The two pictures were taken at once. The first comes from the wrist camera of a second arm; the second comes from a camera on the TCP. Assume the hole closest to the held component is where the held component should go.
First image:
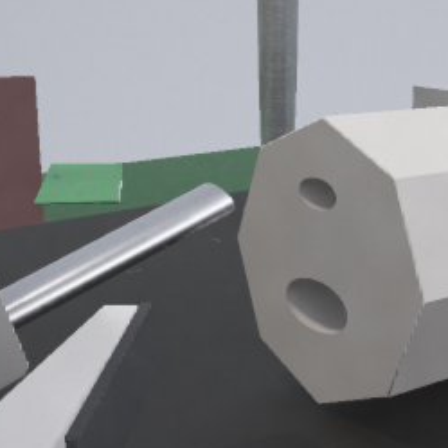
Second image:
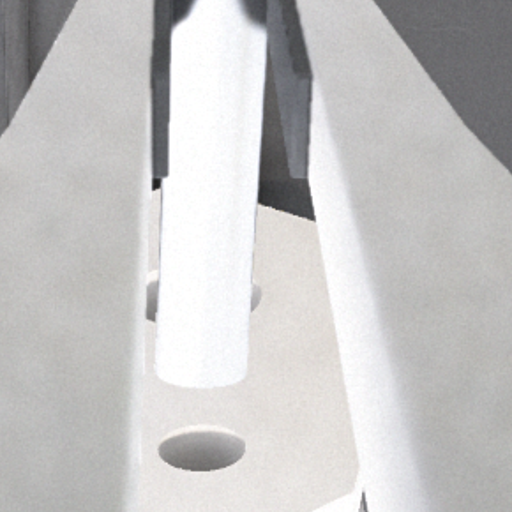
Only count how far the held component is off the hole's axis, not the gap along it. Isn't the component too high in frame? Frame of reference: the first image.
Yes
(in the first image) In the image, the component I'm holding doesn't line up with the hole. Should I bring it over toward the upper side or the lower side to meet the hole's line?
lower
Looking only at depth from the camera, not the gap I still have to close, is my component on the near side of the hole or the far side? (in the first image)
It's on the near side.
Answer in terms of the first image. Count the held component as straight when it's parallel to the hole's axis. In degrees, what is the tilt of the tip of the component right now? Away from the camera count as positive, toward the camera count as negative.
-8°
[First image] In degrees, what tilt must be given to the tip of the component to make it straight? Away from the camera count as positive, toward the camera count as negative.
+8°
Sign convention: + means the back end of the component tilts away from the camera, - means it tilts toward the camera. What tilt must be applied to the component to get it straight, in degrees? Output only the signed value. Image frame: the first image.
-8
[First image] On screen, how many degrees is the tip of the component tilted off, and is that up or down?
19°, up
